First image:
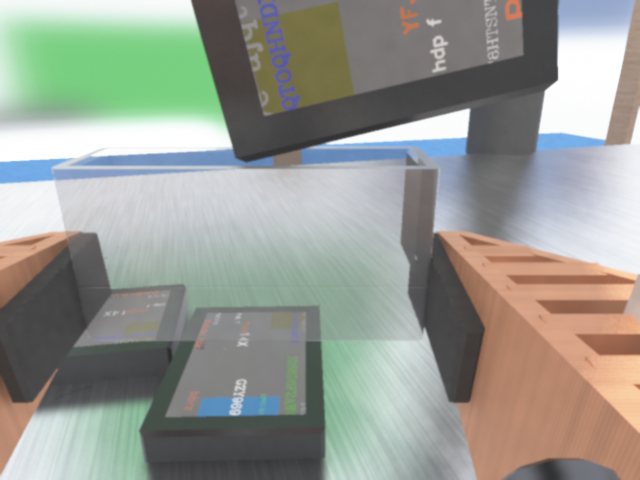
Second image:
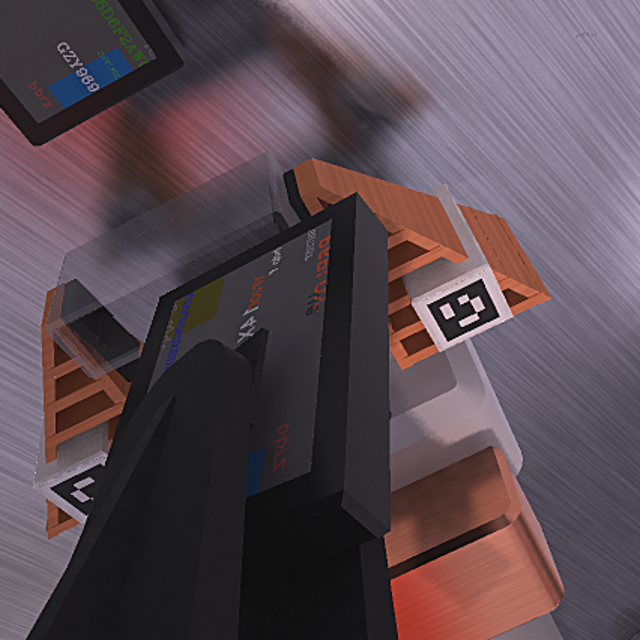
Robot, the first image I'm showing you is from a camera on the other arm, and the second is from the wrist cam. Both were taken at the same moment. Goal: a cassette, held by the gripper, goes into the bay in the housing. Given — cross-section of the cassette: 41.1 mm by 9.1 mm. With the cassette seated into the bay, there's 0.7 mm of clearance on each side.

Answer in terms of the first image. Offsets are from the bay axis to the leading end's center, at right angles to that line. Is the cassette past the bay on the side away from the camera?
Yes
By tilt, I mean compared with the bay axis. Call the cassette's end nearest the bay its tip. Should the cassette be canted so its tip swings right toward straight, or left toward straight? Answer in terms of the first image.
Left
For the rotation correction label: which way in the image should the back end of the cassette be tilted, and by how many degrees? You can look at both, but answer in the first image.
Right, 11.9°
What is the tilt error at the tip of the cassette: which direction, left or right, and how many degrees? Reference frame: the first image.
Right, 11.9°
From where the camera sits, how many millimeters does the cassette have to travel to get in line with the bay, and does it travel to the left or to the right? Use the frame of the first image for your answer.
18.2 mm, to the left
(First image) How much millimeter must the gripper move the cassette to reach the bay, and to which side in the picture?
18.2 mm to the left
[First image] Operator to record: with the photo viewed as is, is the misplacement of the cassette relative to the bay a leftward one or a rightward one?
Rightward
